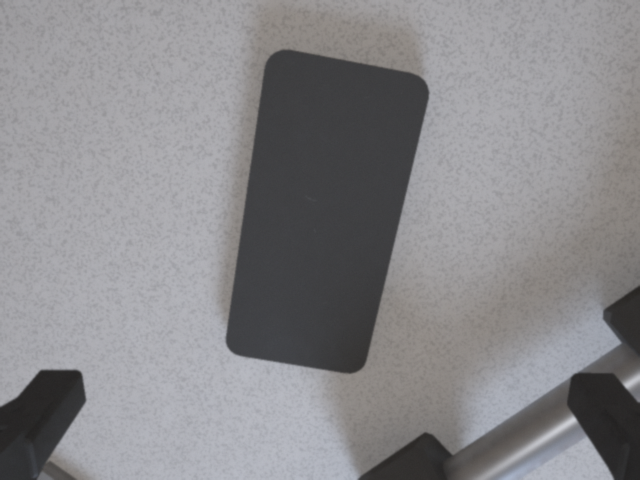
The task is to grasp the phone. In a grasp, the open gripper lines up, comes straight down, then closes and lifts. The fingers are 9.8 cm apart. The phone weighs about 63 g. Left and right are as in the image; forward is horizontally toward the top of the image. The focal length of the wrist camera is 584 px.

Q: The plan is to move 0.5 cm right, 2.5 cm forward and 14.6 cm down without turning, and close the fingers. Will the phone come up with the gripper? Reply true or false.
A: true

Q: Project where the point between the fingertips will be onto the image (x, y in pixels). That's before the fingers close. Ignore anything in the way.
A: (338, 141)

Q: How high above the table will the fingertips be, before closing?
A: 0.3 cm

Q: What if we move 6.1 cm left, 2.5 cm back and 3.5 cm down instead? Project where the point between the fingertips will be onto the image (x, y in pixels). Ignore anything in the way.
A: (102, 393)

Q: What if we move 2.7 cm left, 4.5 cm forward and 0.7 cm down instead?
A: (182, 160)

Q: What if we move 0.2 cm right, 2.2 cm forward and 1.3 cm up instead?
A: (339, 319)
